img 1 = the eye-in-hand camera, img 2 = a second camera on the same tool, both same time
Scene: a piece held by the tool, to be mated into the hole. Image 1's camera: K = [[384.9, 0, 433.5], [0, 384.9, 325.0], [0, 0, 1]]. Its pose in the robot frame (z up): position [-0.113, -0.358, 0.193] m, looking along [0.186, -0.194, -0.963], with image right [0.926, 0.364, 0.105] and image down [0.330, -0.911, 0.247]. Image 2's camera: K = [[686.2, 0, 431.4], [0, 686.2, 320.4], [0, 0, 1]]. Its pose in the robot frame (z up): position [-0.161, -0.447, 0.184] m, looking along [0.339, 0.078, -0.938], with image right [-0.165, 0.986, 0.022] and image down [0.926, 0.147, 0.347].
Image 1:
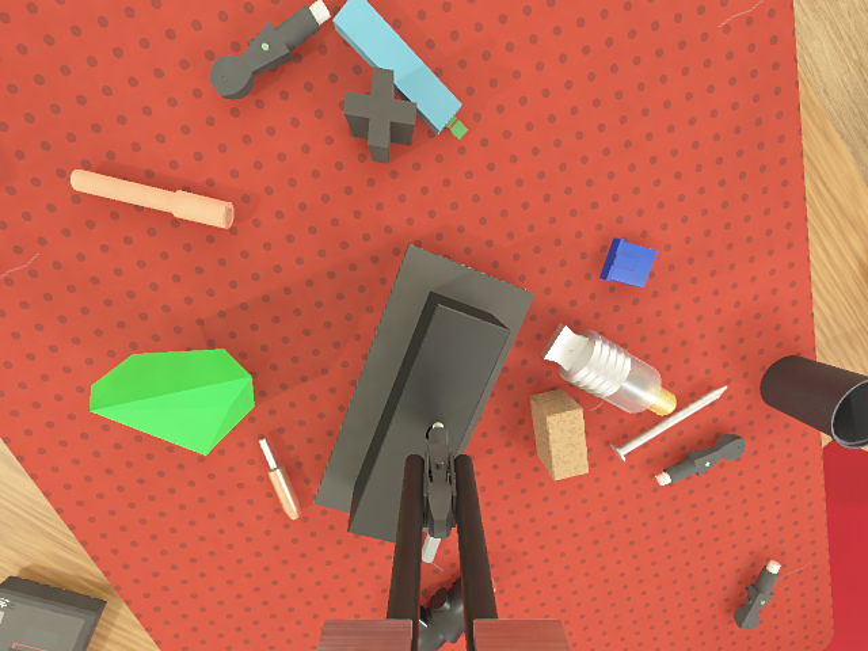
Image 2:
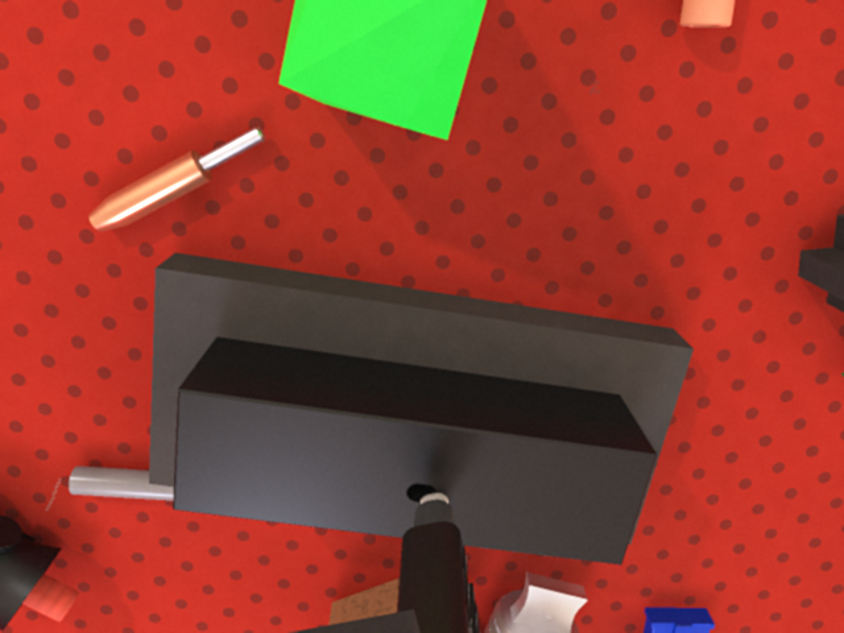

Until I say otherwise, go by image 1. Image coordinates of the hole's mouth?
(432, 433)
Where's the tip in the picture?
(438, 429)
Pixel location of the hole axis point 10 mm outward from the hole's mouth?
(435, 446)
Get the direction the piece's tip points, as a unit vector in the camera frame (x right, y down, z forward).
[0.00, -0.25, 0.97]
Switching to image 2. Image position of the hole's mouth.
(421, 493)
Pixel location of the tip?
(434, 502)
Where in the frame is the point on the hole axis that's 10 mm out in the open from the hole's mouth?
(422, 519)
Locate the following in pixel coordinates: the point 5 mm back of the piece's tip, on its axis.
(434, 513)
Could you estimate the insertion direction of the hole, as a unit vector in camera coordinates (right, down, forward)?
[-0.02, -0.35, 0.94]
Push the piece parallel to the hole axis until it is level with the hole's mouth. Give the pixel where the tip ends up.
(434, 499)
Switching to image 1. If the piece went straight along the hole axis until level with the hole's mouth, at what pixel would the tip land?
(437, 427)
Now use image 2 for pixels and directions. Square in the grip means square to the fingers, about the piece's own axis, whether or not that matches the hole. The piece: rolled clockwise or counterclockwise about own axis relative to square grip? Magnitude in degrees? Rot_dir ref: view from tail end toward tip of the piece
0 deg
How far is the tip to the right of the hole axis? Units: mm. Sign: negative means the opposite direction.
2.9
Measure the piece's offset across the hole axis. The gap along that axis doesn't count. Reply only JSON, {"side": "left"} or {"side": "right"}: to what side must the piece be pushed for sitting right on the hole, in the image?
{"side": "left"}
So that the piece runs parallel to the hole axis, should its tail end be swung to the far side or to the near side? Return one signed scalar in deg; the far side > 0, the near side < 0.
6
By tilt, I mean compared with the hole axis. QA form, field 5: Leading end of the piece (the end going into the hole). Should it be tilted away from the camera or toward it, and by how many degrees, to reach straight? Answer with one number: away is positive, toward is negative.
-6°
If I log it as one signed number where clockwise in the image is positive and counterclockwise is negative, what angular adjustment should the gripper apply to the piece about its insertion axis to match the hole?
21°
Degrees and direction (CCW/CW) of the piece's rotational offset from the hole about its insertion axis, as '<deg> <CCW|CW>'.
21 CCW
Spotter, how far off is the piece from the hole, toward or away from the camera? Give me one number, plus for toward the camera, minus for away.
-1.7 mm
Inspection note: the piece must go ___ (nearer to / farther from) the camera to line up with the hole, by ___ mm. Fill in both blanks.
Nearer to, 1.7 mm
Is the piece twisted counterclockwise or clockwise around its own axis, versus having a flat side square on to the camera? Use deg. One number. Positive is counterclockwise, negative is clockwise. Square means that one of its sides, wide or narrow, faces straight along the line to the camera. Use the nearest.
12
